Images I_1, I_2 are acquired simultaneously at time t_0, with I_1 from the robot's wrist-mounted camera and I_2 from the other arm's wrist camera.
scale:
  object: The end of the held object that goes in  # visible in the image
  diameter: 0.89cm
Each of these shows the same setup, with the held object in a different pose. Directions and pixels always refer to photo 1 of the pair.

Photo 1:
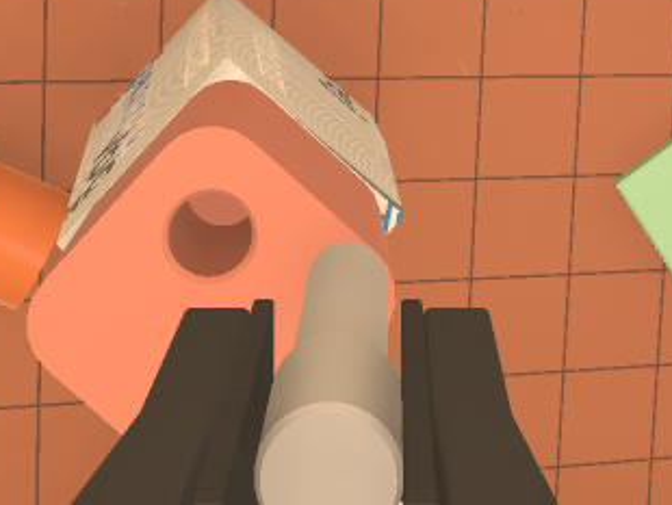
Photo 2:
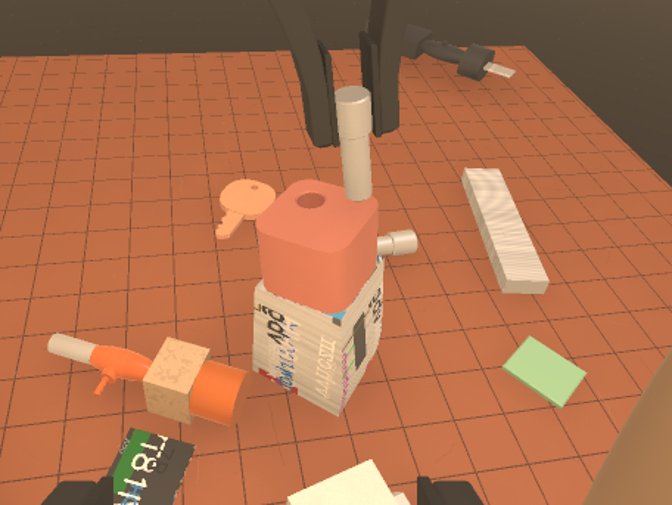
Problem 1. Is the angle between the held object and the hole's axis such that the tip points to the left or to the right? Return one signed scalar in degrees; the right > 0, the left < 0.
4
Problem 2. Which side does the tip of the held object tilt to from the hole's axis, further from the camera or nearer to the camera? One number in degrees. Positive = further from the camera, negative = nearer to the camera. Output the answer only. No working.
-1
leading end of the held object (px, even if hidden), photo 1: (347, 277)

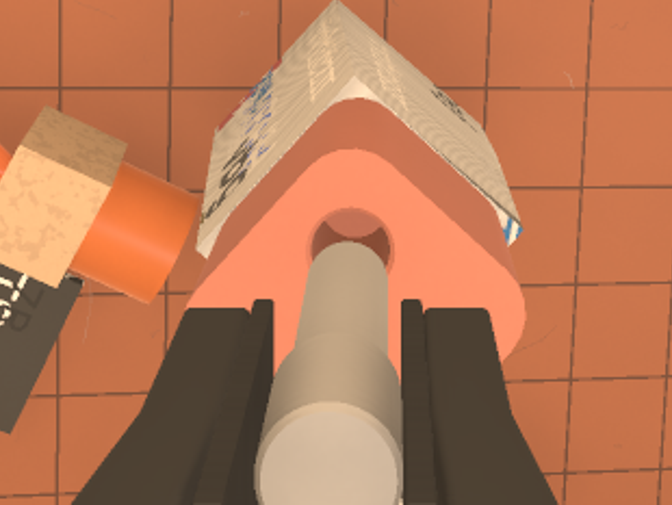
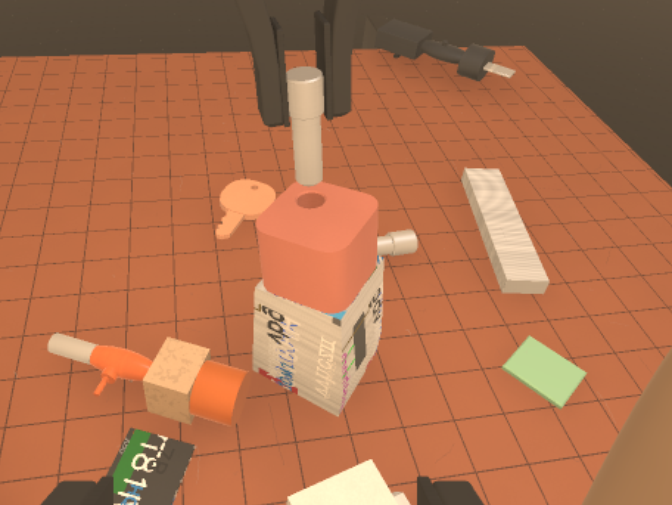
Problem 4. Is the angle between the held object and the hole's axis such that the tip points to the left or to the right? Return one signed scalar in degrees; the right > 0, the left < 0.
0
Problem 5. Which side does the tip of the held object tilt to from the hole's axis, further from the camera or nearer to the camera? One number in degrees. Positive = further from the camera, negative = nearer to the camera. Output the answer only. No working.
0
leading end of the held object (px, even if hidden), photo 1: (347, 277)

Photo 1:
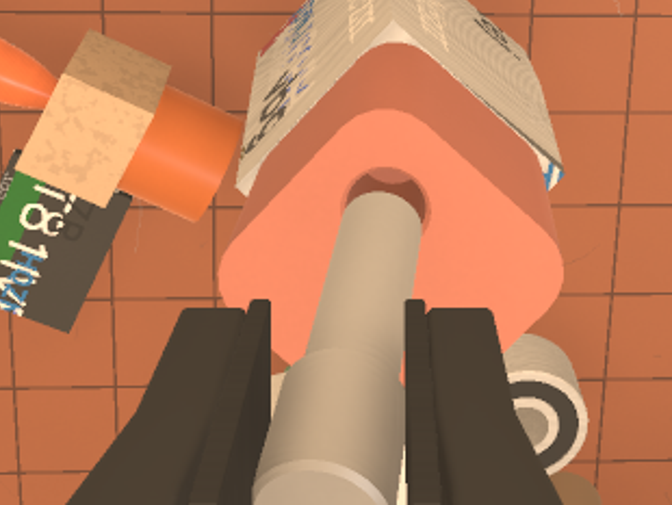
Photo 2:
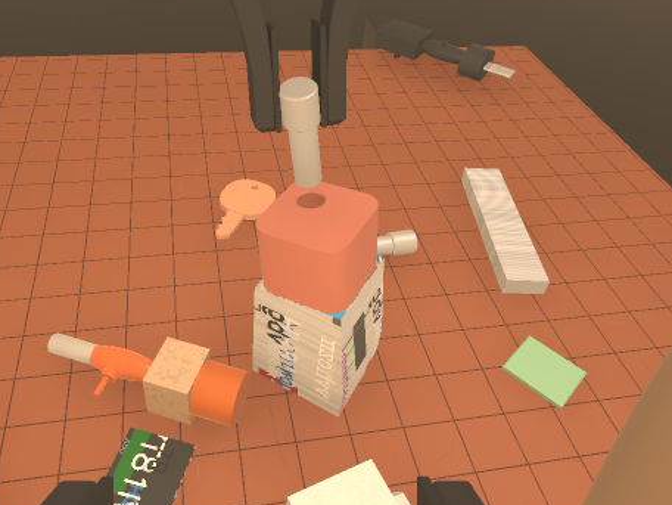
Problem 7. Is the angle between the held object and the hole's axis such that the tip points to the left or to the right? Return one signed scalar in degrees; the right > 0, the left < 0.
3
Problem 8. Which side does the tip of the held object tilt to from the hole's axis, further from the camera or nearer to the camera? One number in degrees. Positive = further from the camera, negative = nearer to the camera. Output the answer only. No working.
-10
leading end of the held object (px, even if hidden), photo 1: (382, 220)

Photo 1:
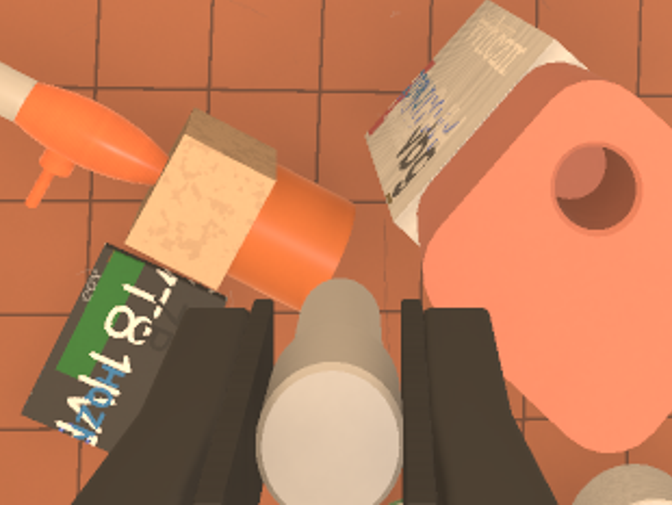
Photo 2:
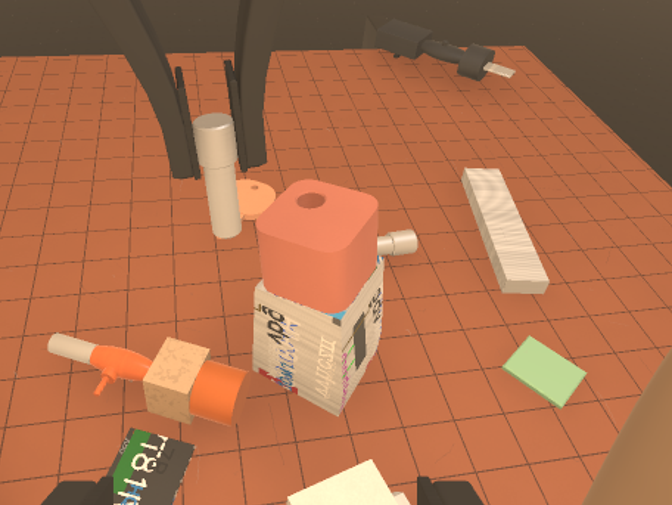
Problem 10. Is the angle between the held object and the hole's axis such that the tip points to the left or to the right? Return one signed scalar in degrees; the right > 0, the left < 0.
-2
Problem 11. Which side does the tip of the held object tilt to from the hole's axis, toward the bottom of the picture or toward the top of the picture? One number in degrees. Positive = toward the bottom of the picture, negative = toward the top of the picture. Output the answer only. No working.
4
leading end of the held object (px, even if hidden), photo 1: (340, 318)

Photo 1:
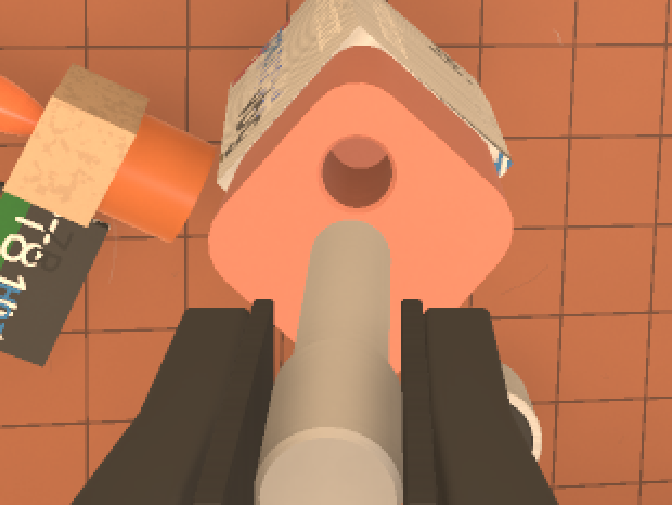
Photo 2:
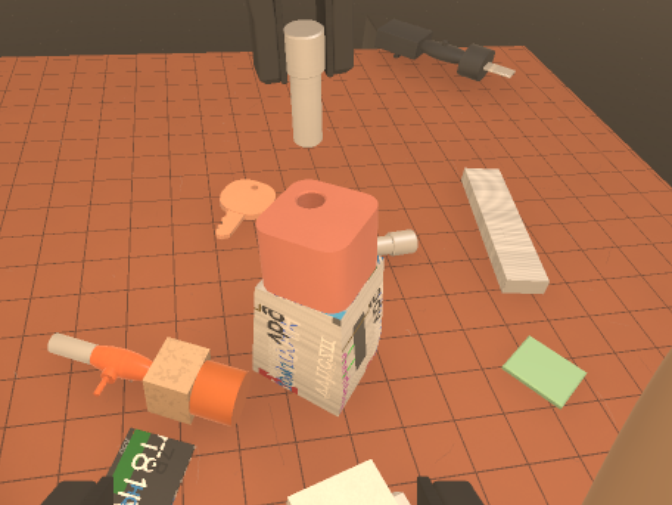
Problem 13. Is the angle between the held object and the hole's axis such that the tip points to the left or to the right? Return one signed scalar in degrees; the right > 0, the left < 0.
0
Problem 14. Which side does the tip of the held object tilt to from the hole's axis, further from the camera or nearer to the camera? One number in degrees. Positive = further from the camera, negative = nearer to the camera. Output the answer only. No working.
-6
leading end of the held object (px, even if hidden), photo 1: (351, 252)
